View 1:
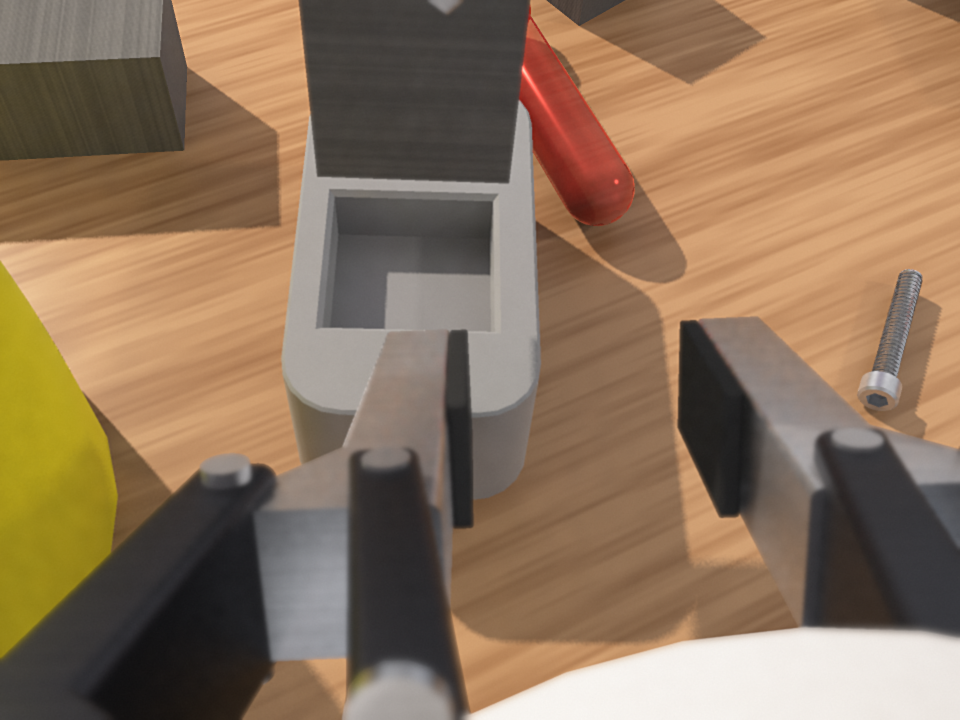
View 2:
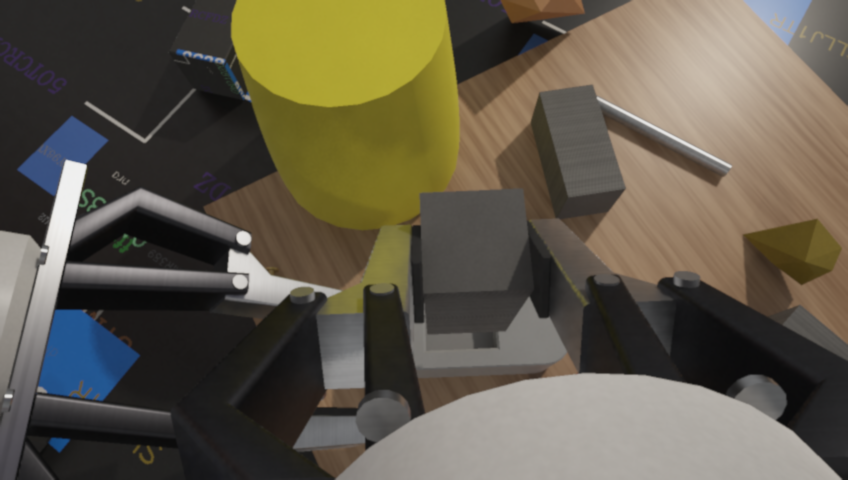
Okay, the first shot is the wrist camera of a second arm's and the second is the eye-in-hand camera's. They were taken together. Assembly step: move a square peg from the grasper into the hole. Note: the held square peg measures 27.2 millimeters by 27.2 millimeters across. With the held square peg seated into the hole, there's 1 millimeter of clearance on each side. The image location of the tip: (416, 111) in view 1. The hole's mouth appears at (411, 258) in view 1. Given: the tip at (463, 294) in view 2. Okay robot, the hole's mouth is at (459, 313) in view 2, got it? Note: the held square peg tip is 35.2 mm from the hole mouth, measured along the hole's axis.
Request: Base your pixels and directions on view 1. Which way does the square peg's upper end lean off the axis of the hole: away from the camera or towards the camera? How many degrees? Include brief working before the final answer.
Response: Tip at (416, 111)
10 mm back along its center line: (416, 59)
If it were straight, that would be at (416, 59)
The difference has a component of 0.2 px towards the camera
At about 4.92 px/mm, that's 0.2 / 4.92 = 0.0 mm
Its upper end leans asin(0.0 / 10) = 0° that way
=> 0 degrees
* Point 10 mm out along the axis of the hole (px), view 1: (411, 221)
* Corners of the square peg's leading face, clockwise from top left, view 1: (331, 44), (506, 51), (509, 183), (317, 176)
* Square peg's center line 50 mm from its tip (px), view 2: (472, 249)
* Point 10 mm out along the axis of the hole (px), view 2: (460, 308)
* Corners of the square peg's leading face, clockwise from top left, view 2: (424, 260), (498, 256), (505, 331), (427, 334)
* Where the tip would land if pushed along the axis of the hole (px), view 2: (459, 316)
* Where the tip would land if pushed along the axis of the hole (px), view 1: (417, 258)
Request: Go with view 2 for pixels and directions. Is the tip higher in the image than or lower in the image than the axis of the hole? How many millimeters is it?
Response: Lower, 0.9 mm
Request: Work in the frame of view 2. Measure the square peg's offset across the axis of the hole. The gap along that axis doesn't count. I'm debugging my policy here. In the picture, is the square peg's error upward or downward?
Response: Downward
